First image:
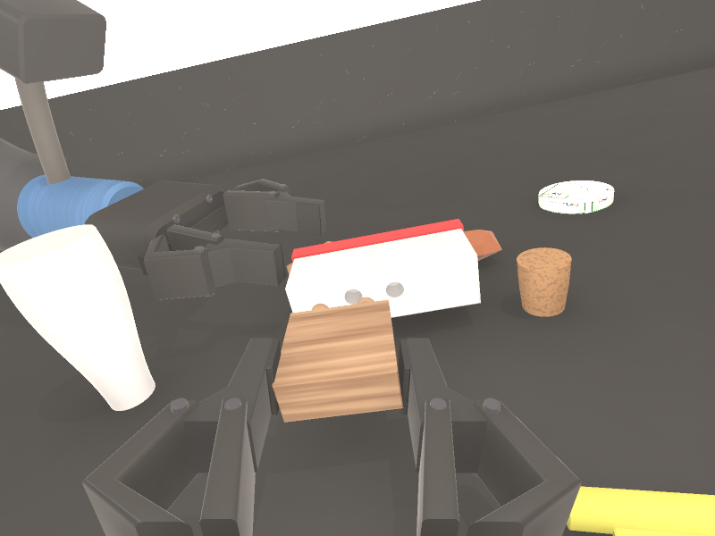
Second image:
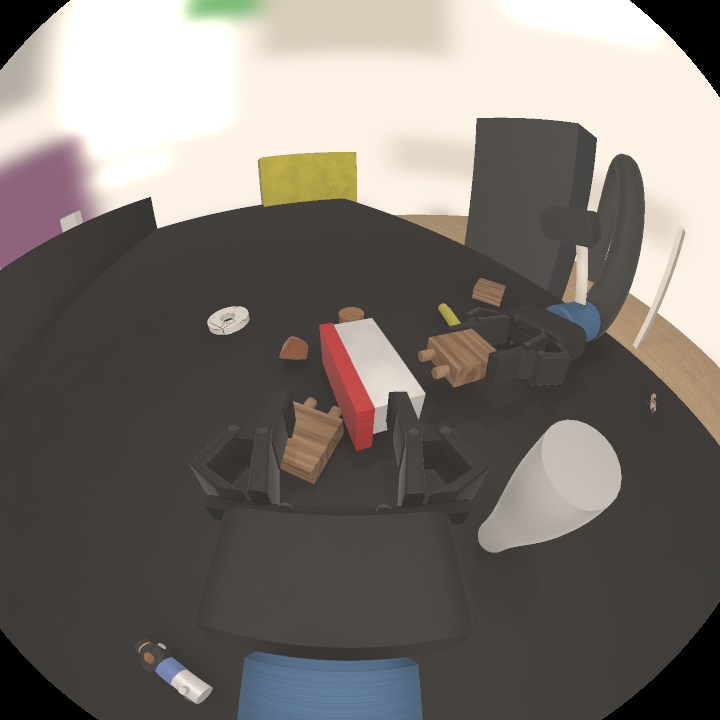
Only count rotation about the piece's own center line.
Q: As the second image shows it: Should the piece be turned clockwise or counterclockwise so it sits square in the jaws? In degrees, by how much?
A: Counterclockwise, 9°
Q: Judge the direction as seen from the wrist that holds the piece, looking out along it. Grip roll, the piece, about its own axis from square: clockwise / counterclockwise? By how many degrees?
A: Counterclockwise, 9°
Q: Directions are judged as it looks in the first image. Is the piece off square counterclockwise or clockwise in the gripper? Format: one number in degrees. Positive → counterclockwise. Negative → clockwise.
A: 9
